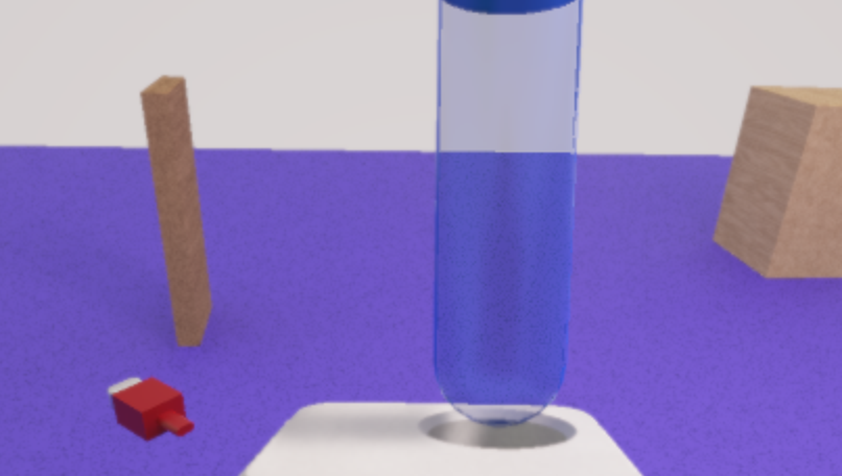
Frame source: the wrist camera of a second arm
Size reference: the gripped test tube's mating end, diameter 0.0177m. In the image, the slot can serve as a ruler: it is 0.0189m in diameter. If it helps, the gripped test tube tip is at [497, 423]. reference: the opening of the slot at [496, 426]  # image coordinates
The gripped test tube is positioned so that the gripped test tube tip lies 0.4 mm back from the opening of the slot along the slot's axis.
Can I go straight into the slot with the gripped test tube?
Yes. It's lined up and straight, so guide it straight in.
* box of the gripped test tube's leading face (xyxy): [484, 420, 510, 427]
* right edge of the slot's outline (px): [567, 429]
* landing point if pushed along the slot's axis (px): [497, 426]
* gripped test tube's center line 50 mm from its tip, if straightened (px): [509, 29]
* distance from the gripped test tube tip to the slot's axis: 0.1 mm
